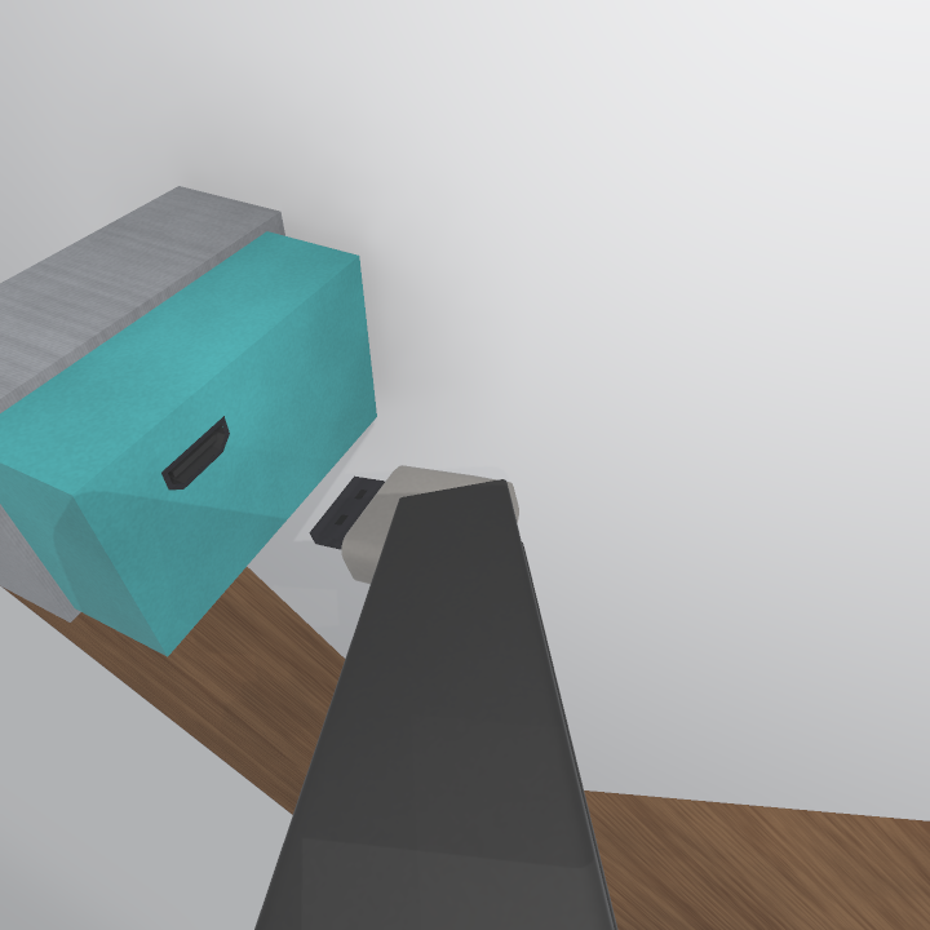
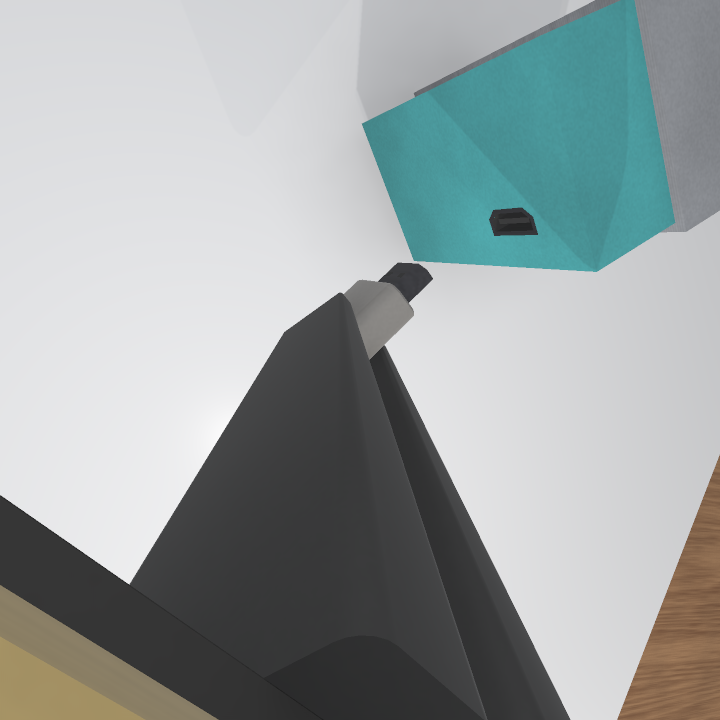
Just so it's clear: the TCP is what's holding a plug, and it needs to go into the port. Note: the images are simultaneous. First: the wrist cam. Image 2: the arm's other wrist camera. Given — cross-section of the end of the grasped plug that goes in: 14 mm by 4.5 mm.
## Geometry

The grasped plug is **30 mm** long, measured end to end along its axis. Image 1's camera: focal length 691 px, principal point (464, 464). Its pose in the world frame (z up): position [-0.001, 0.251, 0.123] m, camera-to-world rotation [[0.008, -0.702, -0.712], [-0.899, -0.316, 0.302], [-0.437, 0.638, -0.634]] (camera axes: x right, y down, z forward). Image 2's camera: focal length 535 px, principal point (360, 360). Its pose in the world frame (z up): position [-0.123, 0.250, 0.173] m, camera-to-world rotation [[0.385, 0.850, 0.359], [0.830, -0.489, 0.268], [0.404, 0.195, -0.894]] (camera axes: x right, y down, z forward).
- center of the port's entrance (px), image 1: (199, 456)
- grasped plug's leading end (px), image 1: (336, 512)
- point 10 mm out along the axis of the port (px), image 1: (242, 474)
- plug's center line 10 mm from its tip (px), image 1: (383, 521)
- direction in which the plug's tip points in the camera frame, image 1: [-0.87, -0.12, 0.47]
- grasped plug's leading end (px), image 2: (413, 269)
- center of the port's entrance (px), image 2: (511, 222)
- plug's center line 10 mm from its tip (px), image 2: (383, 298)
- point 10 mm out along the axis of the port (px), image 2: (479, 239)
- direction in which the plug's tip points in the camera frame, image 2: [0.71, -0.69, 0.16]
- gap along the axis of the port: 29.1 mm
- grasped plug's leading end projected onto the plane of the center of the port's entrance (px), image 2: (507, 217)
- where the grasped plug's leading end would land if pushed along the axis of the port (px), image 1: (203, 459)

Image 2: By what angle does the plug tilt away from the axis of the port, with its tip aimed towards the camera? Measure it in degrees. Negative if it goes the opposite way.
5

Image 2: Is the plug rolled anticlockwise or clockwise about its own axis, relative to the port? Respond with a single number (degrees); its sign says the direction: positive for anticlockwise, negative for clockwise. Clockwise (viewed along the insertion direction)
1

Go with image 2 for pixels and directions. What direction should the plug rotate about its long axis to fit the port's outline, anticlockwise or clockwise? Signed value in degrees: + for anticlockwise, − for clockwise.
-1

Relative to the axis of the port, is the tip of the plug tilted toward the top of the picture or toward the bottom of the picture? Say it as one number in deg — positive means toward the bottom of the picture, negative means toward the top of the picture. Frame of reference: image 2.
-14

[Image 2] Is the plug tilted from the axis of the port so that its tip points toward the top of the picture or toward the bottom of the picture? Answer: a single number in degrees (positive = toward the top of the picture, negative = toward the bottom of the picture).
14
